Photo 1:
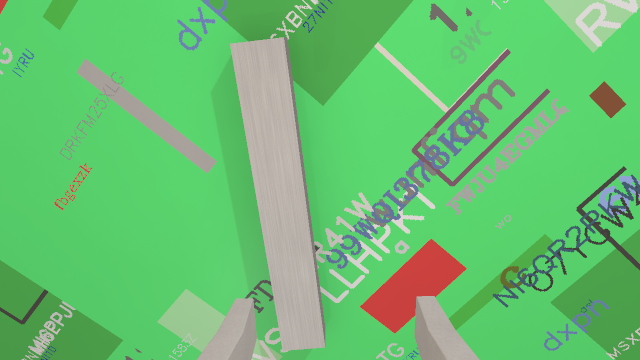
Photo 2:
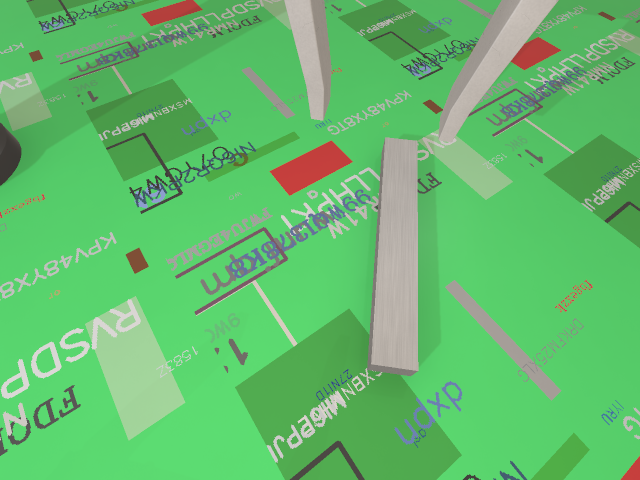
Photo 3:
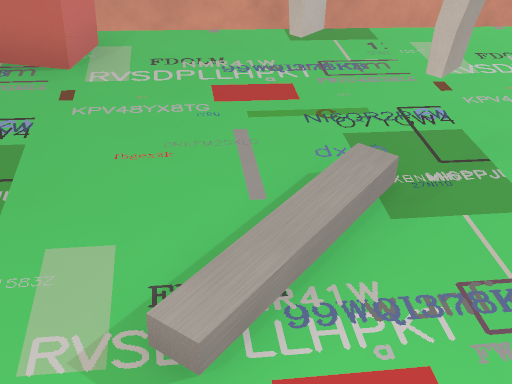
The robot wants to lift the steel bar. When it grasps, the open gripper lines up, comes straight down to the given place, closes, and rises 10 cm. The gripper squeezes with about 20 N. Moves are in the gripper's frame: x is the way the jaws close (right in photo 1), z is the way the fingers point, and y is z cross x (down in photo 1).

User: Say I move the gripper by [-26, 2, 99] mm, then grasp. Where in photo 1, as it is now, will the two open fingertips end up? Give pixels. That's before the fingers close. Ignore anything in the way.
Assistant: [239, 214] and [335, 213]

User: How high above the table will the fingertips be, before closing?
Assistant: 13 mm

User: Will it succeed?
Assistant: Yes

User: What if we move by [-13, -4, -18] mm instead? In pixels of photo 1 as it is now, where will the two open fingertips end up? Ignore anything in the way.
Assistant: [200, 344] and [382, 342]

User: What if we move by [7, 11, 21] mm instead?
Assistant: [282, 310] and [420, 308]

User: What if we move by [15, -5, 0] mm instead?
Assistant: [298, 305] and [460, 303]

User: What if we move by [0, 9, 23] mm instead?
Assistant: [266, 302] and [403, 300]
